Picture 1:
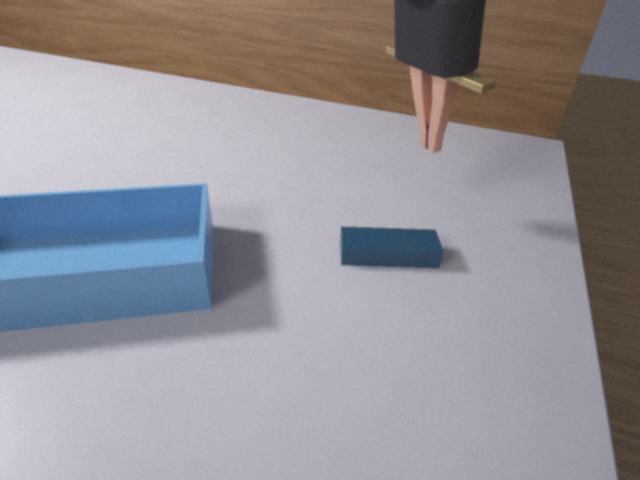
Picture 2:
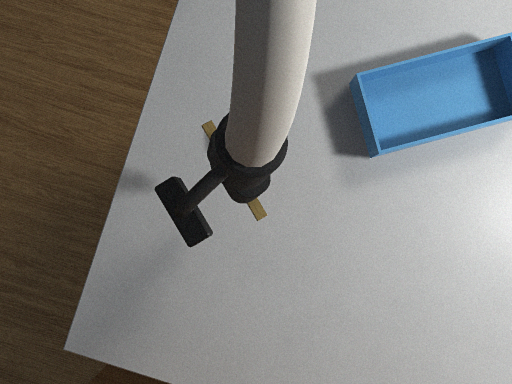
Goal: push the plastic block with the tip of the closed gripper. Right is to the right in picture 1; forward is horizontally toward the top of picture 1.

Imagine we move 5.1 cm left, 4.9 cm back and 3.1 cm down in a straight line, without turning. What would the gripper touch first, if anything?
Nothing
